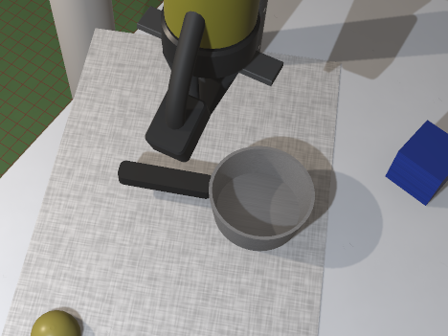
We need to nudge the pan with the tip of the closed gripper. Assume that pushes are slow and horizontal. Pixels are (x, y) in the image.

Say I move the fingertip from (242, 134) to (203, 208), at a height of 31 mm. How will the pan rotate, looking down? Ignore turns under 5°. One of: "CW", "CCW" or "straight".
CCW
